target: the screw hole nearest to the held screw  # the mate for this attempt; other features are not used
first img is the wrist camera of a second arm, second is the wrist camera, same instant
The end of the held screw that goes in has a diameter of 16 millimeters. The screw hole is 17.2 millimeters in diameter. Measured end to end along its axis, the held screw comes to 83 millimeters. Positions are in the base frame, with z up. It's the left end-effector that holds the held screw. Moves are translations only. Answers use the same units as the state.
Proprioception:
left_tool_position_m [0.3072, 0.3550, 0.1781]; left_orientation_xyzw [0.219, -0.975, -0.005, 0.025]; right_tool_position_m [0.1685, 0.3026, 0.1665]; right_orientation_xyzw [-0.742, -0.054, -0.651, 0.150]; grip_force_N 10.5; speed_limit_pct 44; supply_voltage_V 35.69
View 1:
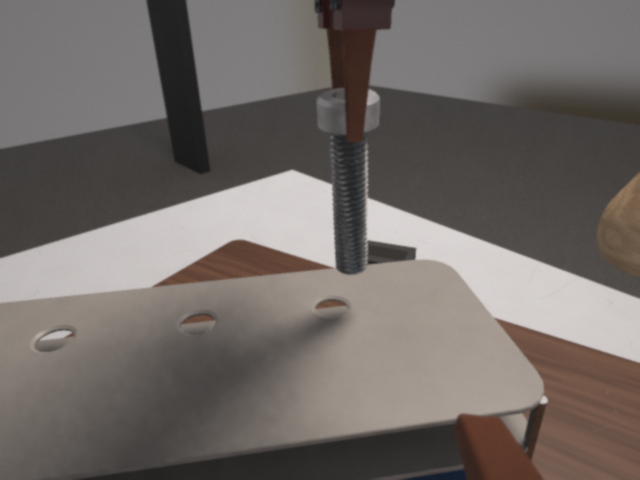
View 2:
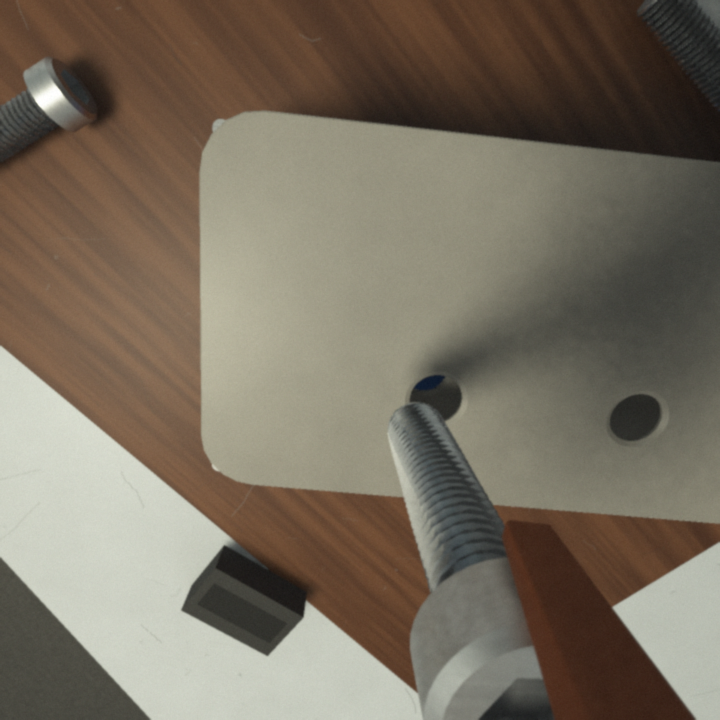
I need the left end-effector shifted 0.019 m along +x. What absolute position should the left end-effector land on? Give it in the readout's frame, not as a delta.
[0.3262, 0.3550, 0.1781]
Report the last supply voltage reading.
35.69 V
